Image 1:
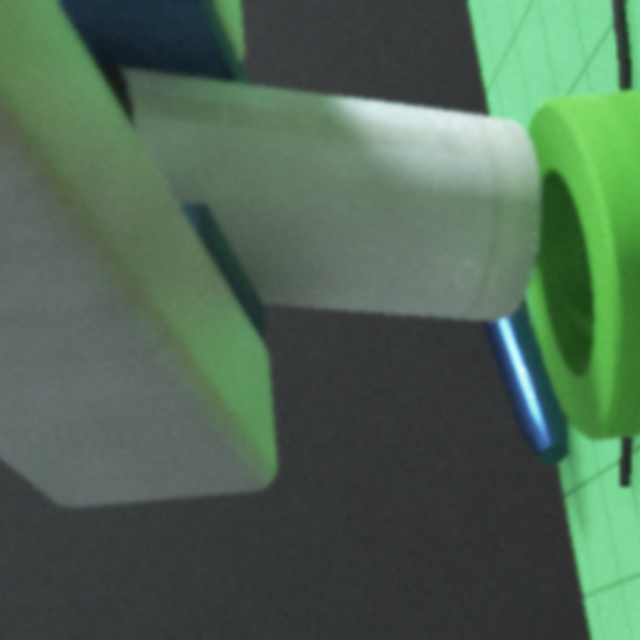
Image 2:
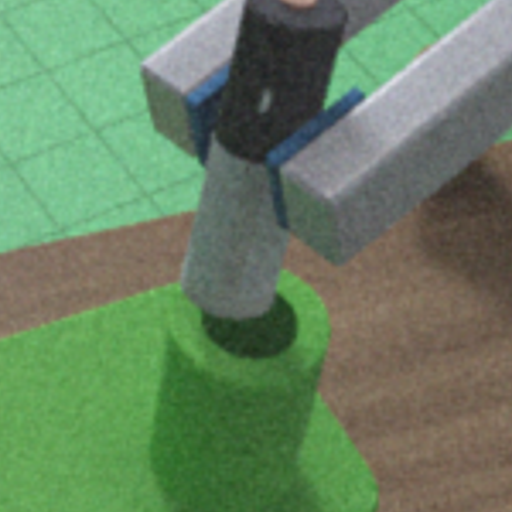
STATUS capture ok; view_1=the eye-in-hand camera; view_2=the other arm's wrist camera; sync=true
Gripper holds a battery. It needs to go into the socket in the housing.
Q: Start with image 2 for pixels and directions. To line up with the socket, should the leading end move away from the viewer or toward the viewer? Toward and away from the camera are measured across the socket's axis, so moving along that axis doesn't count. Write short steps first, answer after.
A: Image 2: leading end at (226, 291), socket at (250, 320)
Image 1: leading end at (507, 222), socket at (565, 274)
Let g be the gap along the axis, d the offset away from image 2's camera, and s the offset to the right in image 2
s ≈ -4.4 mm
In image 2 it looks 3.6 mm out along the axis: 0.64 g + 0.77 d + 0.01 s = 3.6
In image 1 it looks 3.6 mm out along the axis: 0.97 g - 0.13 d - 0.22 s = 3.6
Solving: g = 3.0 mm, d = 2.2 mm
So: Toward

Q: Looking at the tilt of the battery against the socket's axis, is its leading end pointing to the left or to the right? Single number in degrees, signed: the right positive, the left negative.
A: -2

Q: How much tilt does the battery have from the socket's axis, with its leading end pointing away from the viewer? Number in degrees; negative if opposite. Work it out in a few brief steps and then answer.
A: If it were straight, the battery would be seen about 41° from end-on
It's seen about 54° from end-on
Its tail end leans 54 - 41 = 13° away from the viewer, so its leading end points toward the viewer
So: -13

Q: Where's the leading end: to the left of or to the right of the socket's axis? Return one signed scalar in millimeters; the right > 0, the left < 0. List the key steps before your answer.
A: Leading end at (226, 291), socket at (250, 320)
Gap along the axis ≈ 3.0 mm
Pushed straight in, it lands at (223, 303)
Its miss has a component of 29.3 px to the left
Scale that way ≈ 6.63 px/mm
Offset = 29.3 / 6.63 = 4.4 mm
So: -4.4
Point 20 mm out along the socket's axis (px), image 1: (287, 306)
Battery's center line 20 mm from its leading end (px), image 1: (230, 193)
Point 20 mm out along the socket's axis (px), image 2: (268, 233)
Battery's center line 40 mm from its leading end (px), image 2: (281, 66)
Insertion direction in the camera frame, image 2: [-0.01, 0.66, 0.75]
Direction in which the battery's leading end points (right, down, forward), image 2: [-0.11, 0.80, 0.59]
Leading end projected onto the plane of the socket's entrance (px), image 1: (548, 218)
